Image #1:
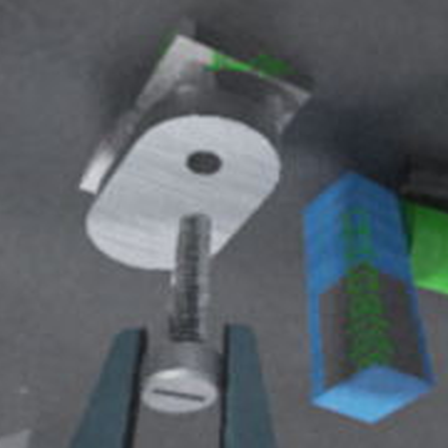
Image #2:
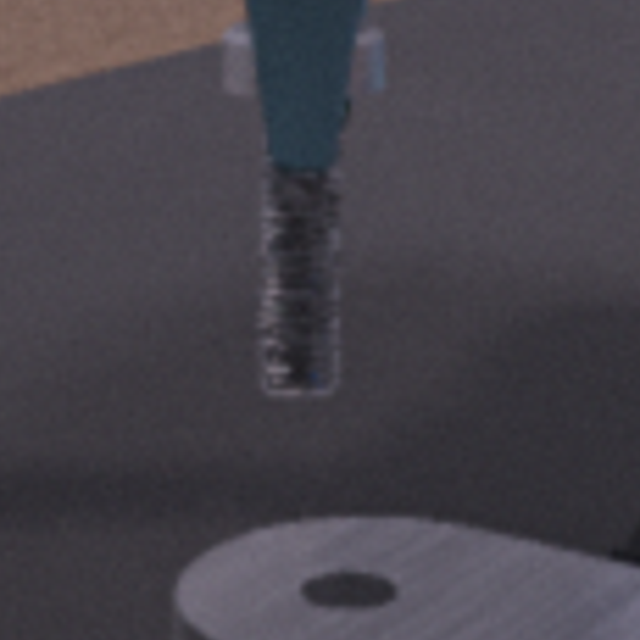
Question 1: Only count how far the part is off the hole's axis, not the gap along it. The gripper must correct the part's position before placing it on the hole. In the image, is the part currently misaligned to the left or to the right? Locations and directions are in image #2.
To the left
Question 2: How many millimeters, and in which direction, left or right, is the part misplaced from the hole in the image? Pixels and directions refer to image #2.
4 mm, left
